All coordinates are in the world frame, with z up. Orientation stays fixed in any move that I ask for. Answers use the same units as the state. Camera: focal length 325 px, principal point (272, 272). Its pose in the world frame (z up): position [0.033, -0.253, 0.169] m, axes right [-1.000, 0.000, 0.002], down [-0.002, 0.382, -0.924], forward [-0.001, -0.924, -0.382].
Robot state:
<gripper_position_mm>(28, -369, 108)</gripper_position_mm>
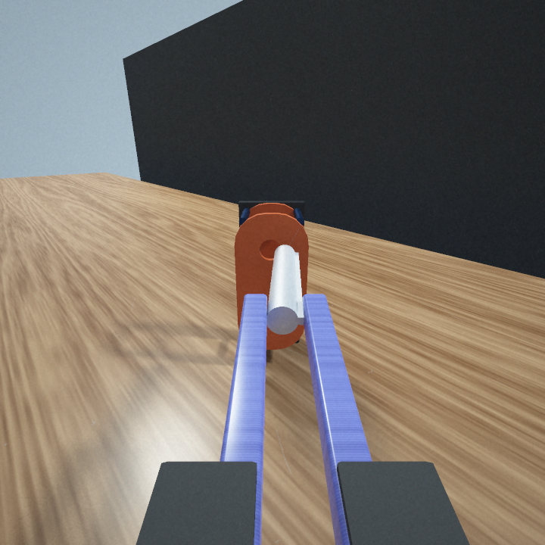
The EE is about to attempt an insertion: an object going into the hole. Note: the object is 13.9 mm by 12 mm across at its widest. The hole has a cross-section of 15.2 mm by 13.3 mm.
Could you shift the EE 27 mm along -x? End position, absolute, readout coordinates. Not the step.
(1, -369, 108)
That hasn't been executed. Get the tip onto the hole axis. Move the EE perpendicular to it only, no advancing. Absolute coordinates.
(36, -369, 107)
